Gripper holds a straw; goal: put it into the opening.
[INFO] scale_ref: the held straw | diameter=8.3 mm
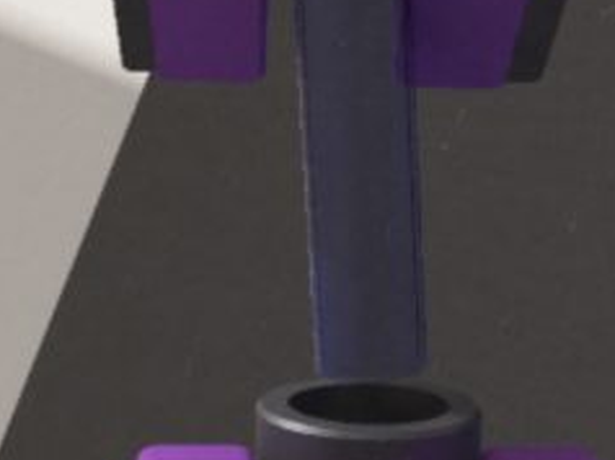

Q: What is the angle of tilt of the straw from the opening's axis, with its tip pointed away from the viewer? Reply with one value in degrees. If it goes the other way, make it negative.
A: 3

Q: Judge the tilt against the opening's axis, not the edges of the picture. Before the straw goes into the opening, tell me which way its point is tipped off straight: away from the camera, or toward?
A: Away

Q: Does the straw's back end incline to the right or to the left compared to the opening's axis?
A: left

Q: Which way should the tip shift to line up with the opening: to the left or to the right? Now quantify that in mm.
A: 0 mm

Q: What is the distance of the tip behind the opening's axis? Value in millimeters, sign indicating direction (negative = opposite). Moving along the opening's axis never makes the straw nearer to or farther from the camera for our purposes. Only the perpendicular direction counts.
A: 4
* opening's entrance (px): (368, 403)
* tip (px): (371, 367)
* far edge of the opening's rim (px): (369, 383)
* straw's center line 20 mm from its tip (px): (357, 99)
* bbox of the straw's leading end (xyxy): [316, 351, 427, 383]
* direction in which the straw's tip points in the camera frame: [0.08, 0.96, 0.27]
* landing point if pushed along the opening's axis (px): (370, 391)
